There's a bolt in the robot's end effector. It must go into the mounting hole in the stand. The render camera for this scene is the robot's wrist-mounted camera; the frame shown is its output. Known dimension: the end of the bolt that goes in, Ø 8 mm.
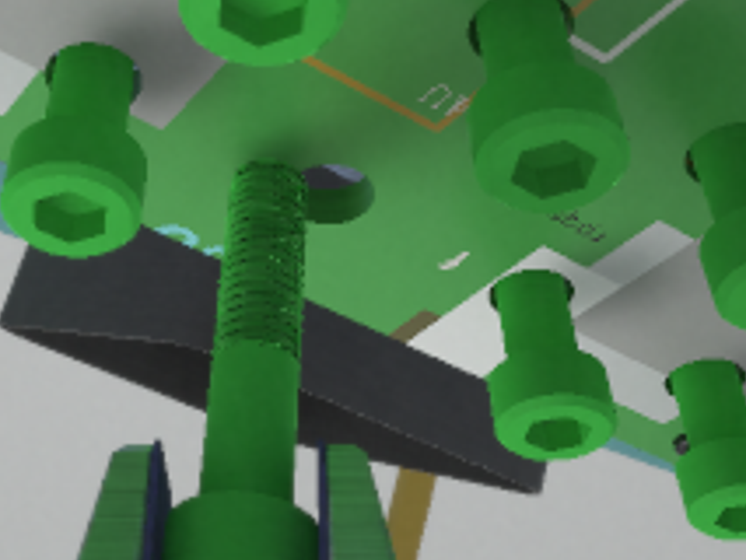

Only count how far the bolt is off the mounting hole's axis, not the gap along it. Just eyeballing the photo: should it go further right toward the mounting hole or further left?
It should go further right.

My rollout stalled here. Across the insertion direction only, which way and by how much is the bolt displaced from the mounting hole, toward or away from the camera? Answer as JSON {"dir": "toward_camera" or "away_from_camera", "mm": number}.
{"dir": "toward_camera", "mm": 4}

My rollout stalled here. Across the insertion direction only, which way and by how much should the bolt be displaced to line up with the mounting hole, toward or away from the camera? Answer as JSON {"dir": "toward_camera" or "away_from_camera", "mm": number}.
{"dir": "away_from_camera", "mm": 4}

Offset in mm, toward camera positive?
4 mm

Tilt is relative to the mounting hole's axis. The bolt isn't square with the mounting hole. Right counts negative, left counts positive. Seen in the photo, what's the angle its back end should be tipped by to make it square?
-3°

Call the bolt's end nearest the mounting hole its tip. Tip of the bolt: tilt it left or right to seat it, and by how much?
Left by 3°
